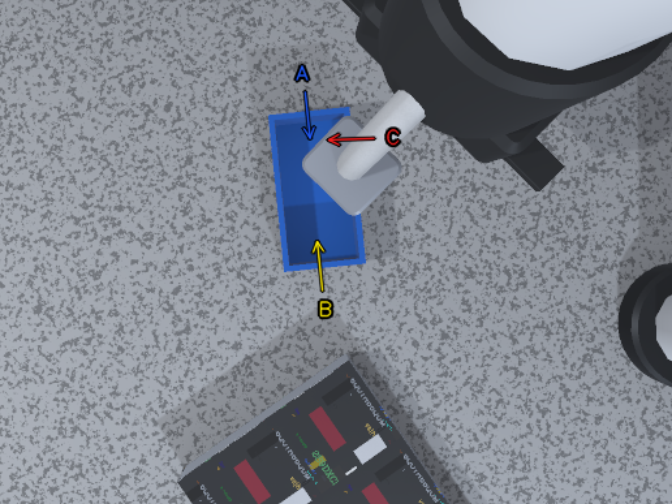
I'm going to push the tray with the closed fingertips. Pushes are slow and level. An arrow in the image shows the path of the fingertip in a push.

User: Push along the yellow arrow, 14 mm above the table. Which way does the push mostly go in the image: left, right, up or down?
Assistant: up

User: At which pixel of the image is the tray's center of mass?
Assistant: (316, 190)

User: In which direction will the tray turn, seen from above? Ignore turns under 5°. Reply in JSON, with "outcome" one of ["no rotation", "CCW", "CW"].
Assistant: {"outcome": "no rotation"}
